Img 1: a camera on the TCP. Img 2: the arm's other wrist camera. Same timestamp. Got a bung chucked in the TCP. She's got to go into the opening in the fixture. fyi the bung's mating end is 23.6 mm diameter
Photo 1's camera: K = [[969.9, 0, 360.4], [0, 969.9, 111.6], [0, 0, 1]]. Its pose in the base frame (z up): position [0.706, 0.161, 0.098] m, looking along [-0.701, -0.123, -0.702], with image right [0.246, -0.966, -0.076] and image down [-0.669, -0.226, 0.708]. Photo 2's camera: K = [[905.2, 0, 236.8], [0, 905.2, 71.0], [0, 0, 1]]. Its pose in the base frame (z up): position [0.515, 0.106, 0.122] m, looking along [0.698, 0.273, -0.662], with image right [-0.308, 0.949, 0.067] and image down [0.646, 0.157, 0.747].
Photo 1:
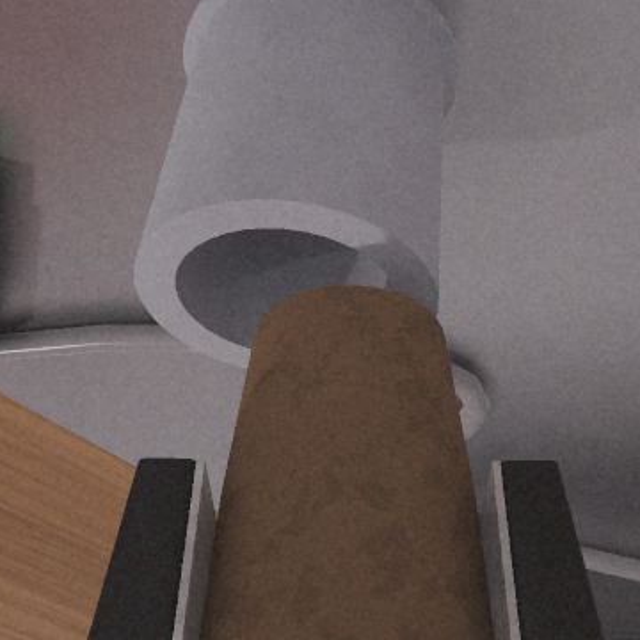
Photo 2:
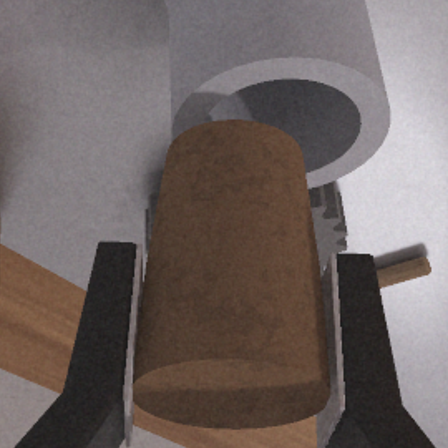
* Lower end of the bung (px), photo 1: (349, 344)
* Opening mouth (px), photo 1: (285, 297)
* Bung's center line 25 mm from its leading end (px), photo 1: (347, 588)
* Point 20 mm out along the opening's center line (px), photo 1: (258, 473)
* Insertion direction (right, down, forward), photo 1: [0.08, -0.71, 0.70]
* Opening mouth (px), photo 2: (281, 131)
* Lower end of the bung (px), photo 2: (234, 159)
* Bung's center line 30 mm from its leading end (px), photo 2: (231, 357)
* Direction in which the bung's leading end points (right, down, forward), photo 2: [0.01, -0.78, 0.63]
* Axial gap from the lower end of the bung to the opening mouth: 5.2 mm
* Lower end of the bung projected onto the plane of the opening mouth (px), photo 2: (232, 131)
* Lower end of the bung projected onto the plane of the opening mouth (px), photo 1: (353, 302)
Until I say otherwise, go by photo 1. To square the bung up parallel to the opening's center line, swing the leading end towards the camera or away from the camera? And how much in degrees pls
Towards, 3 degrees
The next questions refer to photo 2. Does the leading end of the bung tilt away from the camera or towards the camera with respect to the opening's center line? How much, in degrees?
Towards, 2 degrees
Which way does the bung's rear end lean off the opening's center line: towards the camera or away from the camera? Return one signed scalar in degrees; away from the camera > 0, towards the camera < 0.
2
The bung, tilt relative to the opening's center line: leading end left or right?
Right
